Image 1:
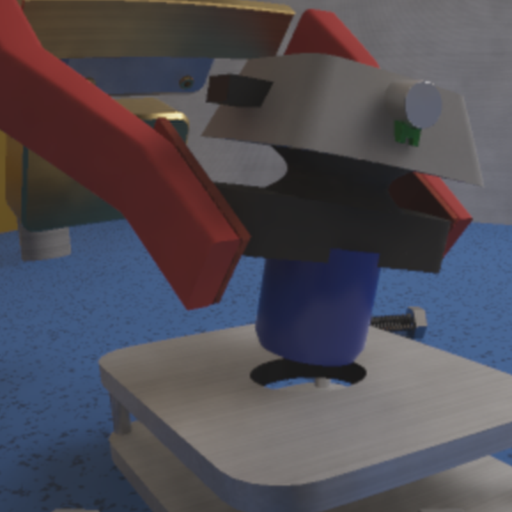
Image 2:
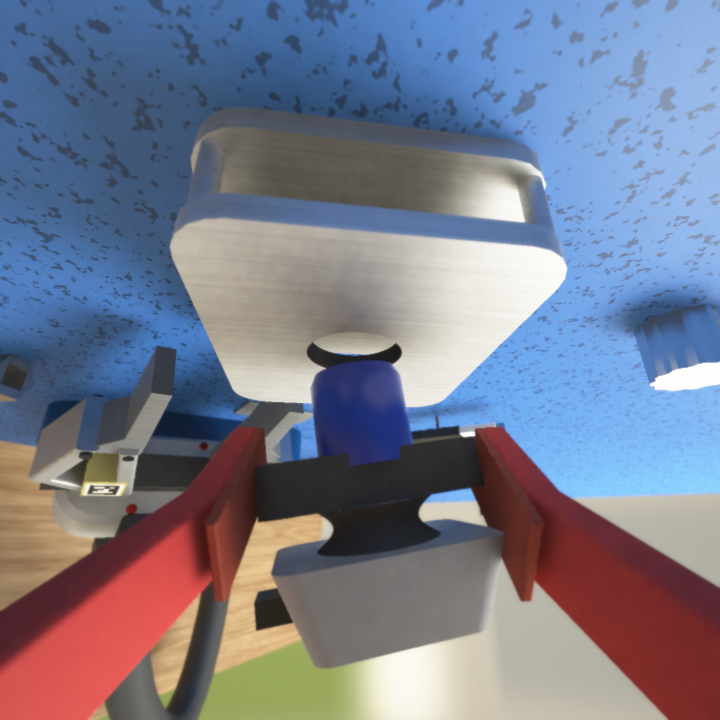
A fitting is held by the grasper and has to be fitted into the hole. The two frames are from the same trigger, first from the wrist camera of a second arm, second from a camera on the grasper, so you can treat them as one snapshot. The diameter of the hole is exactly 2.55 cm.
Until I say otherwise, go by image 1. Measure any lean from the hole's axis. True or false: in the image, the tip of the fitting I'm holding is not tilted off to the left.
False
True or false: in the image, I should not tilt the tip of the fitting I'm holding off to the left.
True
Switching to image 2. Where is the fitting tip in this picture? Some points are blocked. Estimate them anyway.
(354, 372)
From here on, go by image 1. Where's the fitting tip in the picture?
(307, 348)
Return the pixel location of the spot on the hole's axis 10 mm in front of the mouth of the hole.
(307, 329)
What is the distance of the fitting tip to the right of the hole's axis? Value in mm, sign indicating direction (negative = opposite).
0.0
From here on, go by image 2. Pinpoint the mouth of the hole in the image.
(354, 354)
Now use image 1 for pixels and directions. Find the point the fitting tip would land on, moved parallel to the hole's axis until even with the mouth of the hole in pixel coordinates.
(308, 372)
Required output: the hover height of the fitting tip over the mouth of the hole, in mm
5.5 mm
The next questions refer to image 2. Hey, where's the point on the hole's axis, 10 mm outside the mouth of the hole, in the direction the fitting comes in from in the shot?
(354, 387)
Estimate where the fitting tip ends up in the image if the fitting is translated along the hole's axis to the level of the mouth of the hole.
(354, 354)
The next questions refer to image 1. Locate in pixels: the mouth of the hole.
(308, 372)
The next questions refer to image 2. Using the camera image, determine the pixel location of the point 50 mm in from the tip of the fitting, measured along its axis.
(383, 571)
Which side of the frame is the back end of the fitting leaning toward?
Right
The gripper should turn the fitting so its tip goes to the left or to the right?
So the tip goes to the right.
